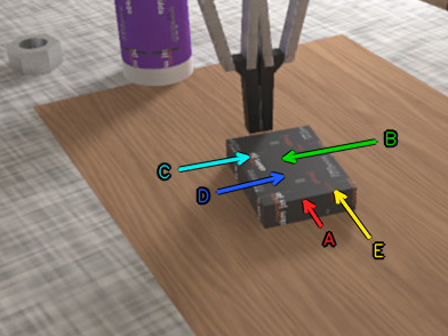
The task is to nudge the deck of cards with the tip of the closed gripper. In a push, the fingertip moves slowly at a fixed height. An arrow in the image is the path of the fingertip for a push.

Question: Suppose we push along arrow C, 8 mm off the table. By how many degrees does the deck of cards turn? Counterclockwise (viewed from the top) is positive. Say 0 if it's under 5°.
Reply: -16
